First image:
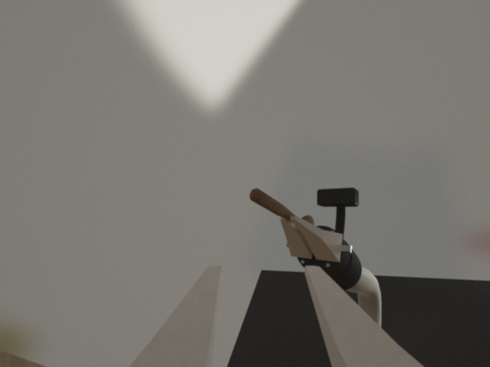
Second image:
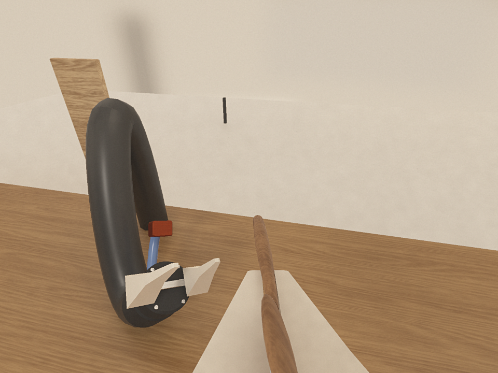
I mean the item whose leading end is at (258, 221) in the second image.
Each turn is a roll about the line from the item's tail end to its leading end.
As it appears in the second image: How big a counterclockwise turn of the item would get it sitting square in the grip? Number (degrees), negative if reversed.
-21

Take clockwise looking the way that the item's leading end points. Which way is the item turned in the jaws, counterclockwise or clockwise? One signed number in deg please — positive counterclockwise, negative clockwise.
21
